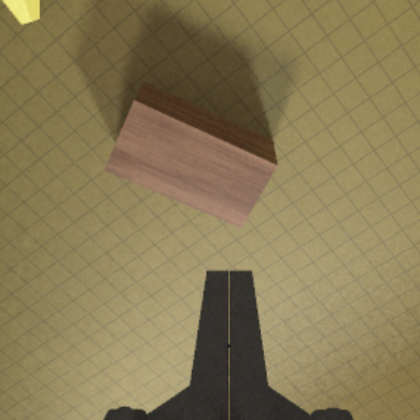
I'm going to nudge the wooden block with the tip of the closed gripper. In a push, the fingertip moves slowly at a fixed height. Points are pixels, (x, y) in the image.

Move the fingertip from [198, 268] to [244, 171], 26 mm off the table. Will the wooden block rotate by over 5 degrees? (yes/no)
yes

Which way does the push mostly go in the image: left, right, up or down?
up
